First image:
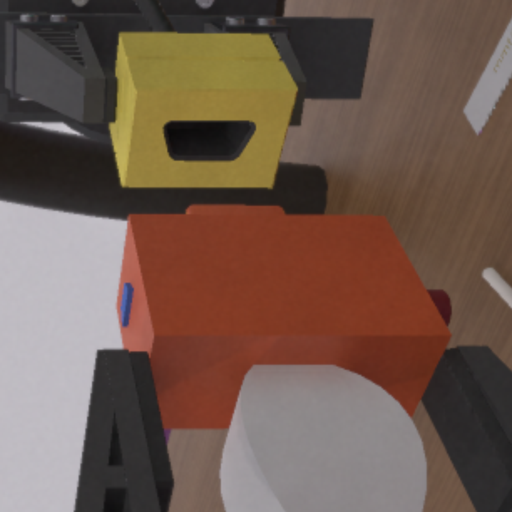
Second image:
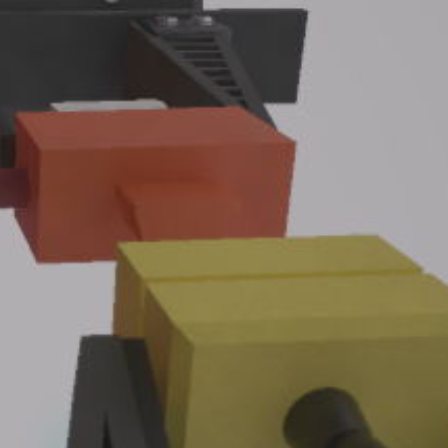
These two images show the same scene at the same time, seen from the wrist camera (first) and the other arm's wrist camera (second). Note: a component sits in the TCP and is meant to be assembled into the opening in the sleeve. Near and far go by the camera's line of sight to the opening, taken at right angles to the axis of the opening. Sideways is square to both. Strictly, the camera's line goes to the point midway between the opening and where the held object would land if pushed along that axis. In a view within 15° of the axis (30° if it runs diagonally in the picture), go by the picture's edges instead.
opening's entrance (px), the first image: [207, 141]
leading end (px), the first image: [230, 221]
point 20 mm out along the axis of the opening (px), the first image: [230, 205]
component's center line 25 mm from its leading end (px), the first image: [268, 331]
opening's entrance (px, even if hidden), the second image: [237, 321]
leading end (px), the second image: [185, 225]
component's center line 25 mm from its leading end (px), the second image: [139, 176]
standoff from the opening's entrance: 28 mm
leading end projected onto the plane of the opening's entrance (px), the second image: [256, 302]
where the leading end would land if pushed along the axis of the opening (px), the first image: [198, 130]
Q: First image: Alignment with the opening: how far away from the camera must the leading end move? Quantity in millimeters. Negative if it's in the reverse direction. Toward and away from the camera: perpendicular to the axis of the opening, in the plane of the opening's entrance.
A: 3
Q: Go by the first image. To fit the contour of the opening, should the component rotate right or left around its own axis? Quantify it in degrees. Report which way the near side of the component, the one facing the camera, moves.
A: 0°
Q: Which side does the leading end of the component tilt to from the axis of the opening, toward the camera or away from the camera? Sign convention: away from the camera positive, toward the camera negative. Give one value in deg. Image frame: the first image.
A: 0
